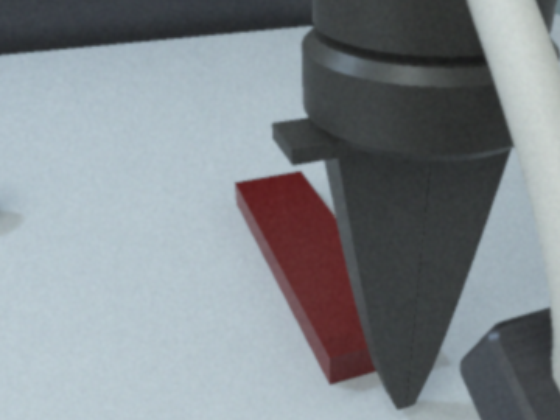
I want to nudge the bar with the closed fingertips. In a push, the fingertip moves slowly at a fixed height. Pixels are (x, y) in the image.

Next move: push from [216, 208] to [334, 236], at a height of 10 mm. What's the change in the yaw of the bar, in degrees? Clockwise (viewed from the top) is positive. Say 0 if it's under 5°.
28

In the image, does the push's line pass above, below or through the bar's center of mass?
Above it

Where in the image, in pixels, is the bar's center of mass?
[312, 256]
